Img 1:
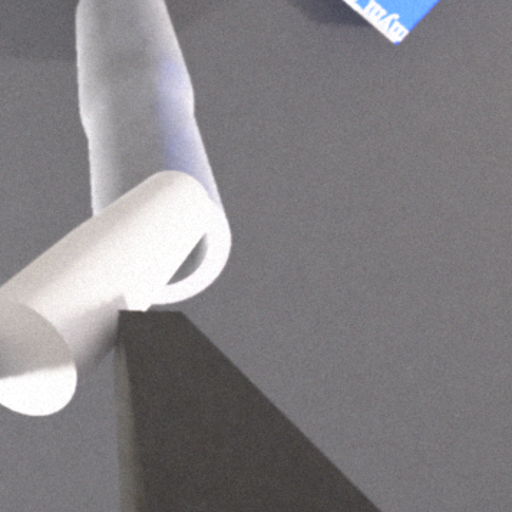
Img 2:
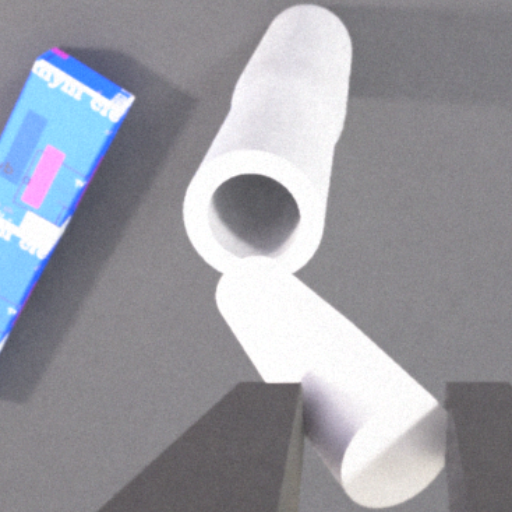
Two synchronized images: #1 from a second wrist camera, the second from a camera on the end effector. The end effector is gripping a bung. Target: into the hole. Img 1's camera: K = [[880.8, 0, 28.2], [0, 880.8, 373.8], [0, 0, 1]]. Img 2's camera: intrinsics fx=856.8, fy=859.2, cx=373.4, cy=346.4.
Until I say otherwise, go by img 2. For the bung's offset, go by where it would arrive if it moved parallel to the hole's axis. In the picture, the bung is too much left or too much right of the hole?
Too much right

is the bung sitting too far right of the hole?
yes

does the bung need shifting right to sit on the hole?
no

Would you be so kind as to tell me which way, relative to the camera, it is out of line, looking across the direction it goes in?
Away from the camera

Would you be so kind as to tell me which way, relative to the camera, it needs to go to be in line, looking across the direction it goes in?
Toward the camera

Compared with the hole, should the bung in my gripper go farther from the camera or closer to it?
It should go closer to the camera.

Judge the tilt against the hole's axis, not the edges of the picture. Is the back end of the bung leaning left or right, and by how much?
Right, 27°

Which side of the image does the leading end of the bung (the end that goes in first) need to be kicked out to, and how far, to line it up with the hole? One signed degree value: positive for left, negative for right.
-27°

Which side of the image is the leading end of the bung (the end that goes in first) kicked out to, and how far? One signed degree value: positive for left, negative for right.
27°
